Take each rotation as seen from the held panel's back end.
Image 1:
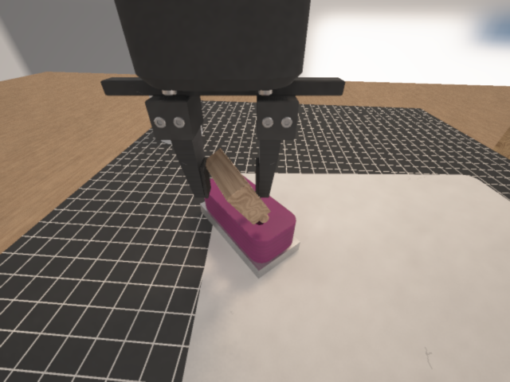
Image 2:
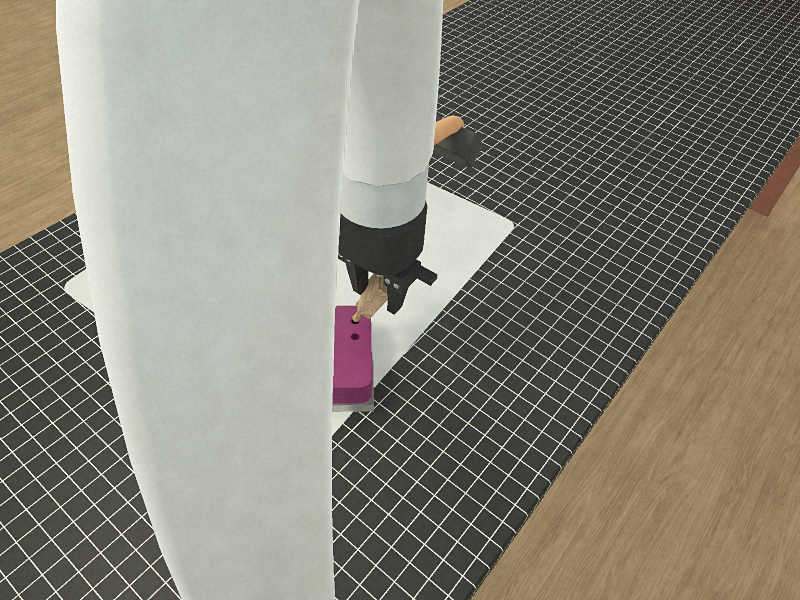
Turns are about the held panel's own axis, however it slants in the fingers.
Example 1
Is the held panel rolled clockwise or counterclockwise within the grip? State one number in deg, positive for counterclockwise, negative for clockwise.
+32
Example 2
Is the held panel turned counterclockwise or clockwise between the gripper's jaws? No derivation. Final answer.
counterclockwise
